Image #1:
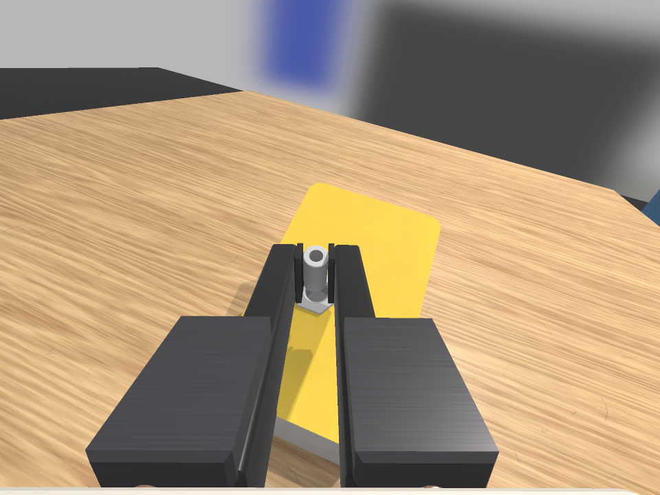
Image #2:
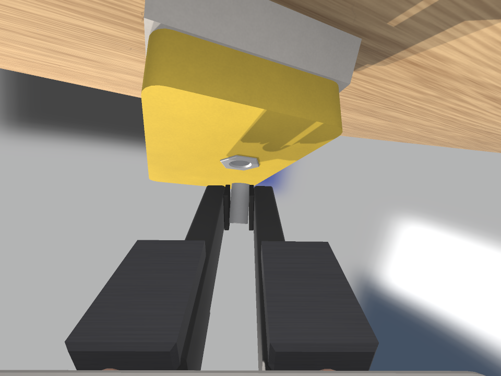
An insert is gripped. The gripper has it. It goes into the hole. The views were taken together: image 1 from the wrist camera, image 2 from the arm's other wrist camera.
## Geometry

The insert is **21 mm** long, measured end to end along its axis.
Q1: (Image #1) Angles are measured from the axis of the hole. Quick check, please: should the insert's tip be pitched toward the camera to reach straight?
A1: No
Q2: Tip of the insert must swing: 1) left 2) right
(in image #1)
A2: 2
